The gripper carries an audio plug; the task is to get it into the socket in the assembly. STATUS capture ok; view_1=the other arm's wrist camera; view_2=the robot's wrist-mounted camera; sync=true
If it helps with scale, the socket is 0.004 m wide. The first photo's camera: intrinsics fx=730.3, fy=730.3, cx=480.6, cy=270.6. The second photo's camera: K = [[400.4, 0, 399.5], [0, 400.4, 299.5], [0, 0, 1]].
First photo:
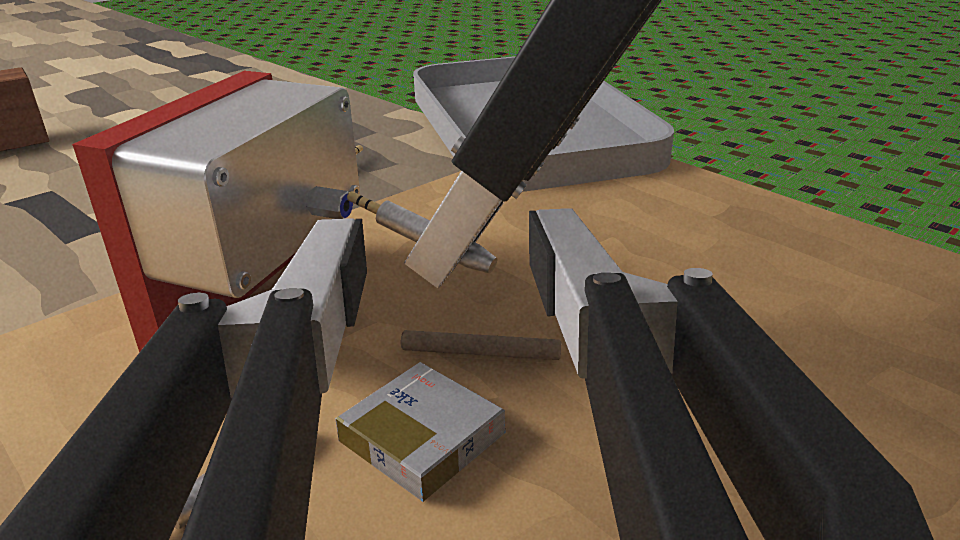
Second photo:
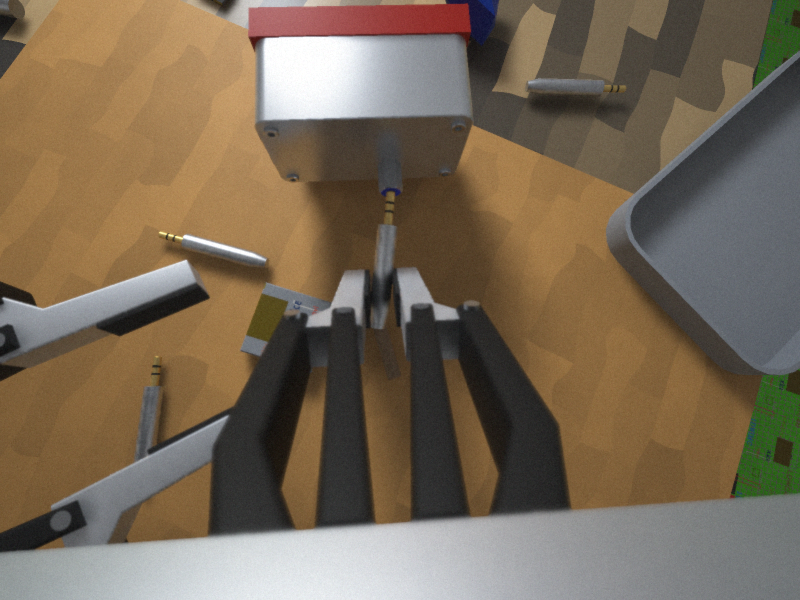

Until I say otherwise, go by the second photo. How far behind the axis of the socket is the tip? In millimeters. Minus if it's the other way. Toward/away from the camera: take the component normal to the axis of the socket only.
-4.1
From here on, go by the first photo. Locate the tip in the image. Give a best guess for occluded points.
x=349, y=195
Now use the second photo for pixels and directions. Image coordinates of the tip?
x=391, y=191
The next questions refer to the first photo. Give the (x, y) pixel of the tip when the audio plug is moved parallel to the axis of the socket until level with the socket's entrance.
x=344, y=194
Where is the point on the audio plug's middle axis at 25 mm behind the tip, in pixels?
x=411, y=225
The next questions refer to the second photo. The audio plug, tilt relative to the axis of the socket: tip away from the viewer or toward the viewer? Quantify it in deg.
12.3° toward
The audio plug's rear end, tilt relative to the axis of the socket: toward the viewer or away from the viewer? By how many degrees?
12.3° away
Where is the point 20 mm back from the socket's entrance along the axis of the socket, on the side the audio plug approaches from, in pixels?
x=393, y=238
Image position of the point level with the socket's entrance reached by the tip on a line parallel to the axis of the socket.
x=390, y=188
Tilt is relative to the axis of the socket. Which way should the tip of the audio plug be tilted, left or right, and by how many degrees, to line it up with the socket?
Left, 8.9 degrees
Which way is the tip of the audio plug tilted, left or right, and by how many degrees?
Right, 8.9 degrees
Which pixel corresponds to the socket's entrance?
x=390, y=192
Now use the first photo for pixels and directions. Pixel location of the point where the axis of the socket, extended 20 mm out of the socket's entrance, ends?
x=399, y=214
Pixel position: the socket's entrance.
x=346, y=205
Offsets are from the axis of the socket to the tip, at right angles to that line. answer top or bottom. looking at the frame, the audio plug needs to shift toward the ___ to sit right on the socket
bottom
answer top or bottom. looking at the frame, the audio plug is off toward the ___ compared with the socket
top
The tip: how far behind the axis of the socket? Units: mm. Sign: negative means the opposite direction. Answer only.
-2.0
